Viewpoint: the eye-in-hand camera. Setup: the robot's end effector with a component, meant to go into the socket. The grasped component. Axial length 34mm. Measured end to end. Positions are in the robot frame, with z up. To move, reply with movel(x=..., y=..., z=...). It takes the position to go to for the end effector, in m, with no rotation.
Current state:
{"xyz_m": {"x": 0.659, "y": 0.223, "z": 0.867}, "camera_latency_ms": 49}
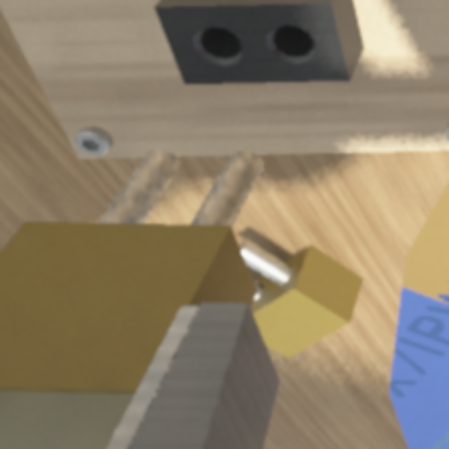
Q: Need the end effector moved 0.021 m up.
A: movel(x=0.659, y=0.223, z=0.888)
